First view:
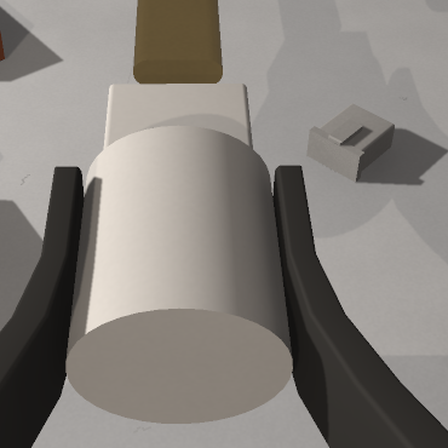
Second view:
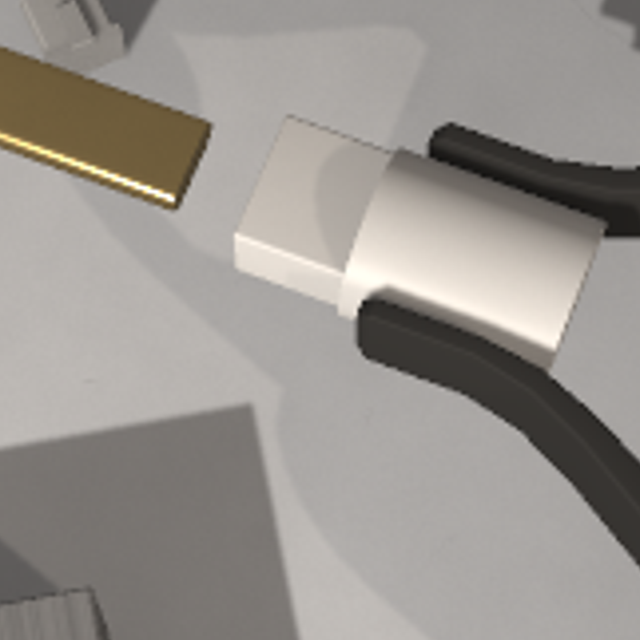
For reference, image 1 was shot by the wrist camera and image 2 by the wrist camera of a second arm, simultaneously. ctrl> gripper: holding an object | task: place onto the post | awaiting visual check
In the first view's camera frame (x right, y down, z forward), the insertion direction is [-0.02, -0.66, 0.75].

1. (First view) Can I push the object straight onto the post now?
Yes. It's lined up and straight, so push it straight on.
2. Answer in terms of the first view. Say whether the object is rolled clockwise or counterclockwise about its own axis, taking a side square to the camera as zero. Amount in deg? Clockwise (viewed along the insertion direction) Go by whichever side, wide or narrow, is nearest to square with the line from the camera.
0°
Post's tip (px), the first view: (178, 73)
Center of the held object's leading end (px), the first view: (178, 112)
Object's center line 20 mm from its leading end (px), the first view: (178, 198)
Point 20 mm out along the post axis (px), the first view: (178, 149)
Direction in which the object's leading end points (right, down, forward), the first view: [-0.02, -0.66, 0.75]
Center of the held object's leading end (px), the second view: (260, 191)
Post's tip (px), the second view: (192, 167)
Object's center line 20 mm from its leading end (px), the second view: (386, 237)
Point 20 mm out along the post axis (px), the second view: (317, 212)
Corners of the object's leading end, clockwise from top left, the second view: (286, 111), (287, 150), (234, 270), (232, 235)
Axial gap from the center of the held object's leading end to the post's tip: 0.011 m
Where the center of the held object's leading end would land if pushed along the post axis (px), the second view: (192, 167)
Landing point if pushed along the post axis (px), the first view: (178, 73)
